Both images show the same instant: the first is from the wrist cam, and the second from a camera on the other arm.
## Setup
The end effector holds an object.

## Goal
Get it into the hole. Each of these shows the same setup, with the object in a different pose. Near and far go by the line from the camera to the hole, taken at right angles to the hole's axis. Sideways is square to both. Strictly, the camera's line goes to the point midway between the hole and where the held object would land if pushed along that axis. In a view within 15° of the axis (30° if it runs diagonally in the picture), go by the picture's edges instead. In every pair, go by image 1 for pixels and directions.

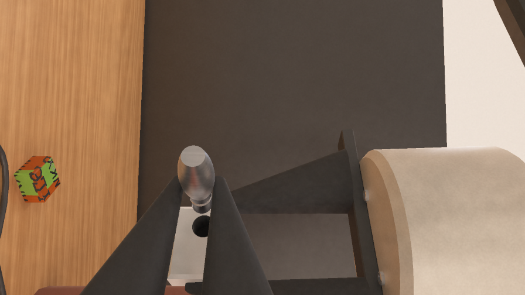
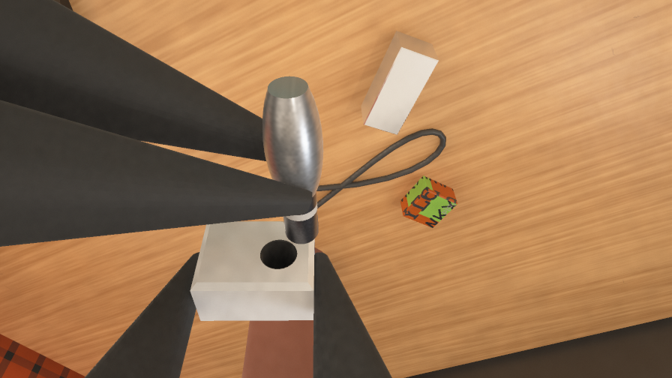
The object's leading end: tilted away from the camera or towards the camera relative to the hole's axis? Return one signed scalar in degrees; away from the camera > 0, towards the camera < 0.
3

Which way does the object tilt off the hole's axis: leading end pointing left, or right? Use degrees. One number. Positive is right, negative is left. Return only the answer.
0

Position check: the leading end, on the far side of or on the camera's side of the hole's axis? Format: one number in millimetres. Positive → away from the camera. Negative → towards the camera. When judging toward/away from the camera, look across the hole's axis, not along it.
6.1

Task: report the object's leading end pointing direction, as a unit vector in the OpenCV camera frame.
[-0.08, 0.49, 0.87]

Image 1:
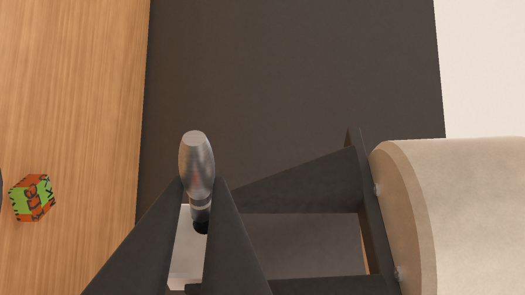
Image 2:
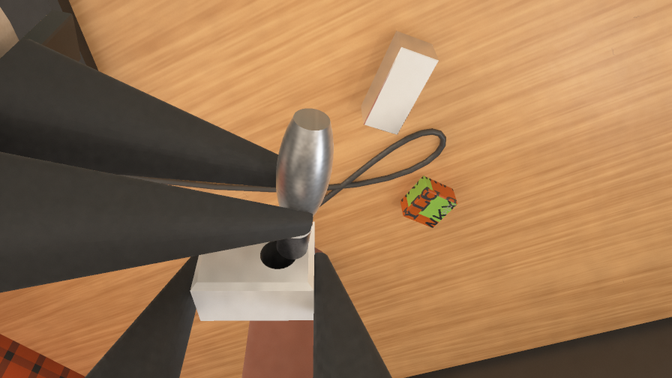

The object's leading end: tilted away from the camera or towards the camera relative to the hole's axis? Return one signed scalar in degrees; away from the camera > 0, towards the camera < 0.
-7

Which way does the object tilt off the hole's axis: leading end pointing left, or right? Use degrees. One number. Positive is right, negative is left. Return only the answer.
-2

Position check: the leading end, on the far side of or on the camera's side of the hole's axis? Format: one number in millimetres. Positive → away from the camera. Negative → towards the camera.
3.7

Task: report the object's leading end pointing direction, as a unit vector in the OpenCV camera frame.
[-0.07, 0.71, 0.70]

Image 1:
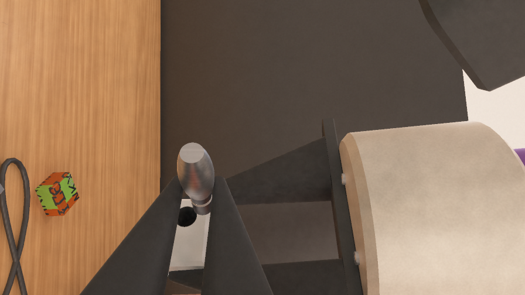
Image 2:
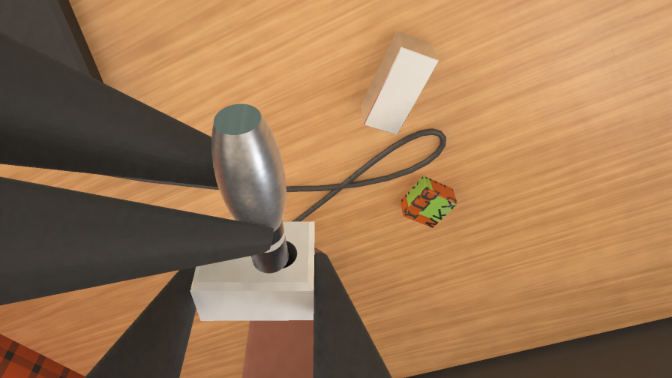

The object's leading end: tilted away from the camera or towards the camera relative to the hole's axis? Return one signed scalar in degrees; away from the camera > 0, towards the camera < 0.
5

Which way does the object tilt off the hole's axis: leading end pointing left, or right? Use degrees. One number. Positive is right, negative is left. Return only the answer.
-4

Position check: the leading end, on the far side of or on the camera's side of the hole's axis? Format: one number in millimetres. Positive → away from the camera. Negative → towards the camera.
-5.1

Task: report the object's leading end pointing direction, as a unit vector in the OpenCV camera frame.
[-0.06, 0.53, 0.85]

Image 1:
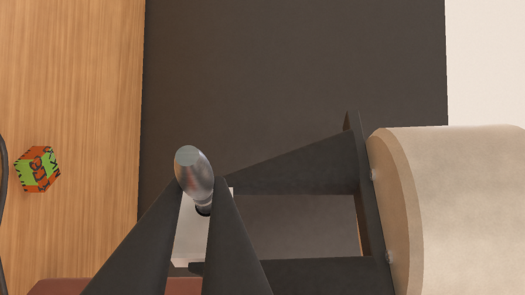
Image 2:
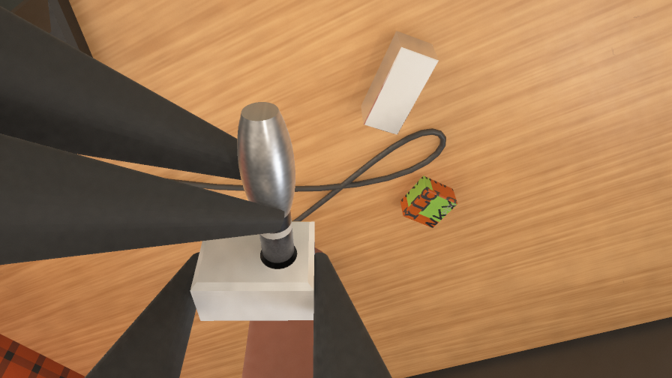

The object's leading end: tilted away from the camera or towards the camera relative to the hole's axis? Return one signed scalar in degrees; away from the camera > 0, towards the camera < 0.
1

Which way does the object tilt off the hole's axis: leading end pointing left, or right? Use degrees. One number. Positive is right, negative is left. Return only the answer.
4

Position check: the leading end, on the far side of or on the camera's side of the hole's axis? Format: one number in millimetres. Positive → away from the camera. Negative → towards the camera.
0.0

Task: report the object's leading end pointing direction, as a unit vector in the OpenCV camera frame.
[0.00, 0.50, 0.87]

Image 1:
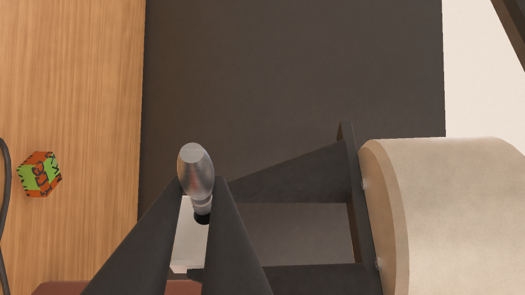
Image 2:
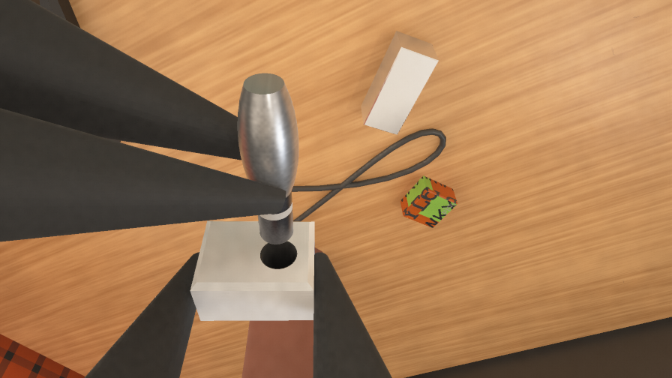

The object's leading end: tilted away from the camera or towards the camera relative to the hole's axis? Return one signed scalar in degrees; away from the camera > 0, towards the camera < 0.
0

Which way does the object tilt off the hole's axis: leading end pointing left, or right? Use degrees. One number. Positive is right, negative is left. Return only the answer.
0

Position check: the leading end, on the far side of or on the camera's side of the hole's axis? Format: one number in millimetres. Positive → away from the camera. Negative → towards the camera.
0.0

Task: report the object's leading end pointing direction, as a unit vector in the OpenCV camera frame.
[-0.06, 0.53, 0.85]
